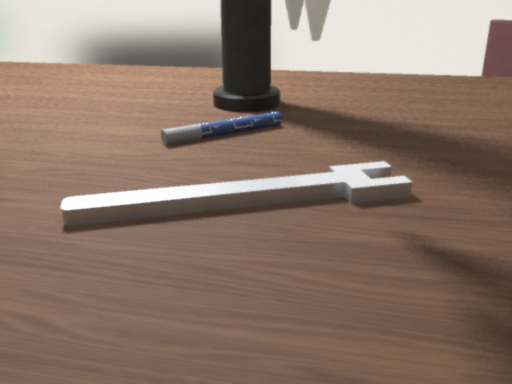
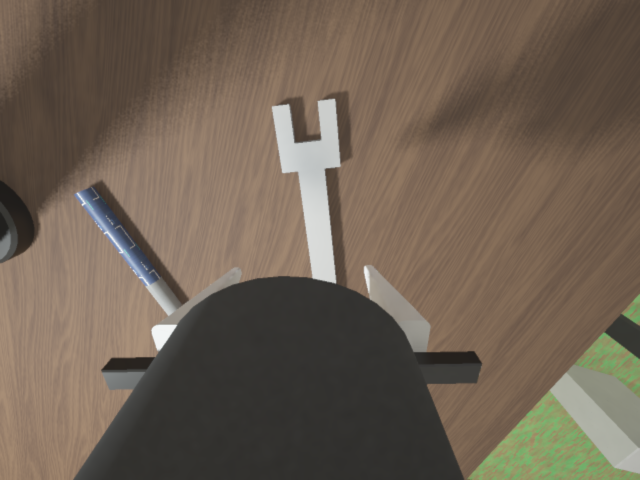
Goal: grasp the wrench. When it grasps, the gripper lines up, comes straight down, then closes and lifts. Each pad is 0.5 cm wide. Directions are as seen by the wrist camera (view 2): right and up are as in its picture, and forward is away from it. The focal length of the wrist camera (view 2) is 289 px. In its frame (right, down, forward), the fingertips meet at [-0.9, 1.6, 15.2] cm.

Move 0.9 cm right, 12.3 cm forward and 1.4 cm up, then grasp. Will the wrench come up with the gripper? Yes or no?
Yes

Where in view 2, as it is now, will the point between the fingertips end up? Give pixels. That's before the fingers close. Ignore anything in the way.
[319, 242]

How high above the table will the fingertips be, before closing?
0.7 cm
